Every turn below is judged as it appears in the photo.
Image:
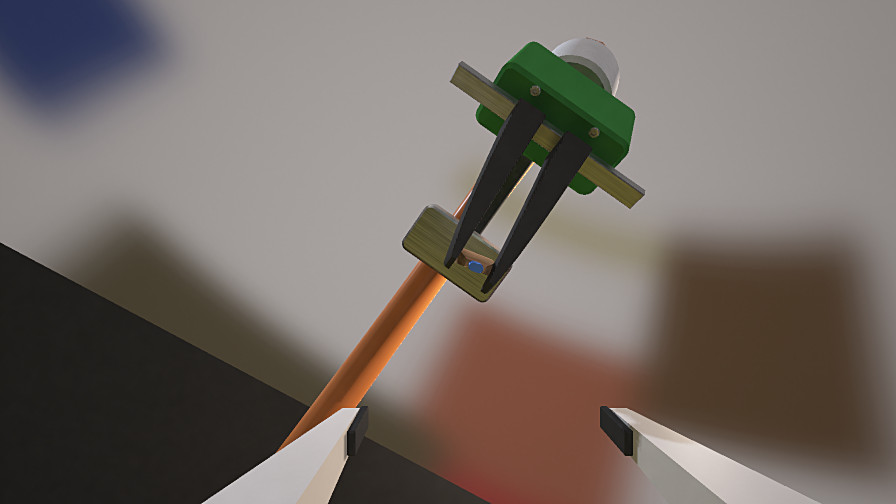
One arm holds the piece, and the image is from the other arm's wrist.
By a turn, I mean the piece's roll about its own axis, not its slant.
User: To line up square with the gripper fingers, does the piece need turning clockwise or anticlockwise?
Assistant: clockwise

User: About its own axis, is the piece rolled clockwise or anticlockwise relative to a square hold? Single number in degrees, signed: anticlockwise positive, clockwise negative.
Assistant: 13
